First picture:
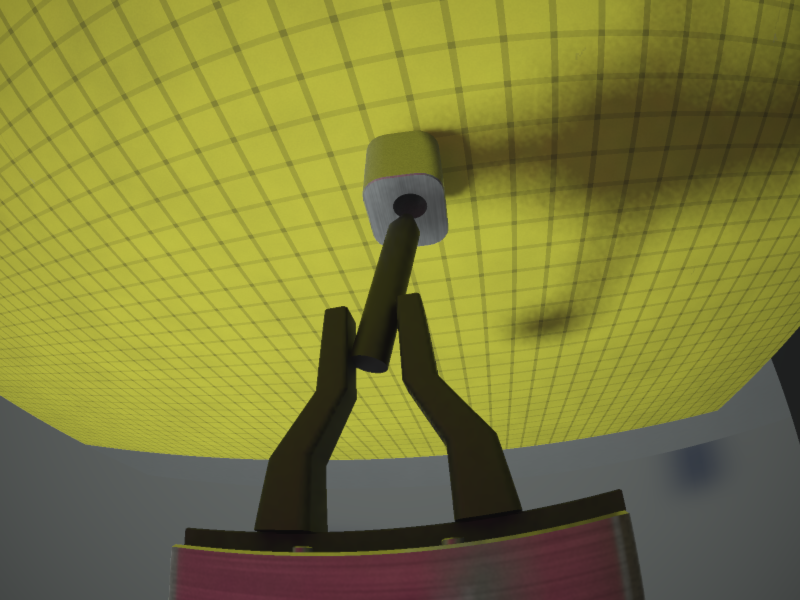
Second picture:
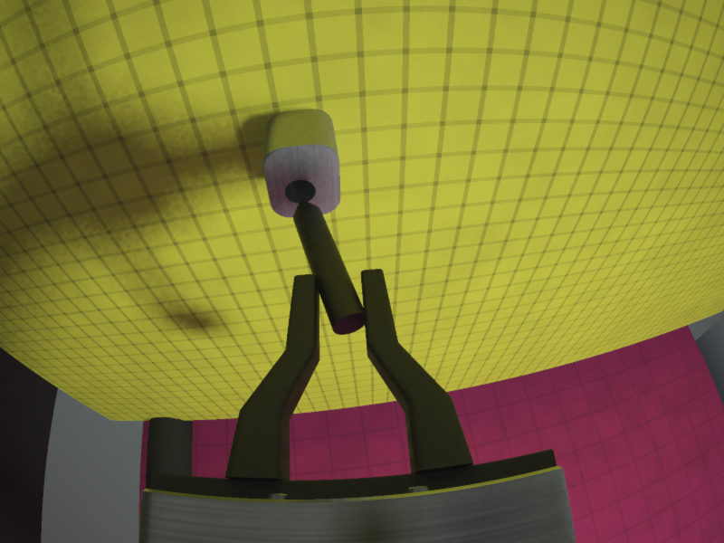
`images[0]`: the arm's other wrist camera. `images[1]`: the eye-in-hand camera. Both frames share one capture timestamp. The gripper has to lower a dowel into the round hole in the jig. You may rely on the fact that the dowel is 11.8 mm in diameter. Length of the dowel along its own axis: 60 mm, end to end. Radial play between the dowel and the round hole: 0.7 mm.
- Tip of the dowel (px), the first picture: (407, 217)
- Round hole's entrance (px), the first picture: (410, 206)
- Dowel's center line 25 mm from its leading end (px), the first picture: (393, 270)
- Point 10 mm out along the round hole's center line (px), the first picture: (410, 224)
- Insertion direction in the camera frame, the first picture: [0.01, -0.80, 0.60]
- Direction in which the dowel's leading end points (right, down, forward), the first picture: [0.21, -0.81, 0.54]
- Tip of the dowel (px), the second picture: (303, 204)
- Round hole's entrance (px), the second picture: (300, 191)
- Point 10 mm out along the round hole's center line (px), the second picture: (300, 207)
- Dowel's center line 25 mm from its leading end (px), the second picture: (319, 246)
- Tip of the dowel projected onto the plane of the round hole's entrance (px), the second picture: (302, 193)
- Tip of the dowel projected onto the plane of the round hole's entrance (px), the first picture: (407, 204)
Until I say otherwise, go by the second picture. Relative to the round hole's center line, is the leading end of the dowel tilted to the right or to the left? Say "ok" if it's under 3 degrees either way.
Left
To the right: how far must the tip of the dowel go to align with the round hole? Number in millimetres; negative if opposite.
-0.9
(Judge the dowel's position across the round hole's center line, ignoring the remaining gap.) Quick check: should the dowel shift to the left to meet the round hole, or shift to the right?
It should shift to the left.
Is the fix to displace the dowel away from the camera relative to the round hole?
No
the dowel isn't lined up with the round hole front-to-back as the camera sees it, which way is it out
back, away from the camera
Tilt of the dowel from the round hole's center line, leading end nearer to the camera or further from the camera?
Further
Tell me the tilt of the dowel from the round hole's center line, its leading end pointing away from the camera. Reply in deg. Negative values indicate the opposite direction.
2
